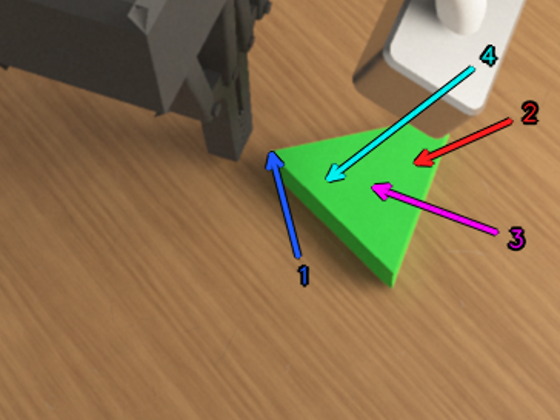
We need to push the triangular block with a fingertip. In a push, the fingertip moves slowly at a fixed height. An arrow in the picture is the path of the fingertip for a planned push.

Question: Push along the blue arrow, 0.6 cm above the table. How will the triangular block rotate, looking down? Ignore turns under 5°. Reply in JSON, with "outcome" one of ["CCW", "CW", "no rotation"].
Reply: {"outcome": "CW"}

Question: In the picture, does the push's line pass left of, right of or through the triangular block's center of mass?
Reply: Left of it

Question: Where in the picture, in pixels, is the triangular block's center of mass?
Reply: (371, 186)

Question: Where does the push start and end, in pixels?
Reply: From (298, 255) to (271, 154)
